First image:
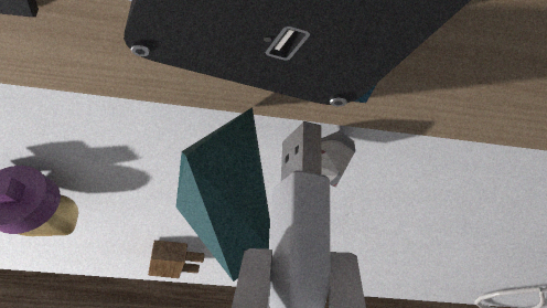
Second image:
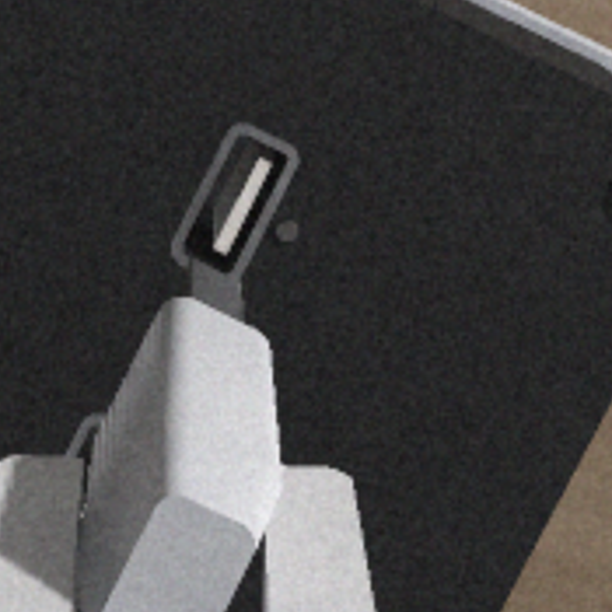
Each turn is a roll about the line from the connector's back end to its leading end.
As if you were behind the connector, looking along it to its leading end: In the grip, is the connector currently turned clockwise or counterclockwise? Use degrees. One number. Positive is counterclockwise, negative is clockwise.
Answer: -24
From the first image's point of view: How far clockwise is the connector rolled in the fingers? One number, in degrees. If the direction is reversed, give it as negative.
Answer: 24
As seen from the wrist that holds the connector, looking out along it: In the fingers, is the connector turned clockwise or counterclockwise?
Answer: clockwise
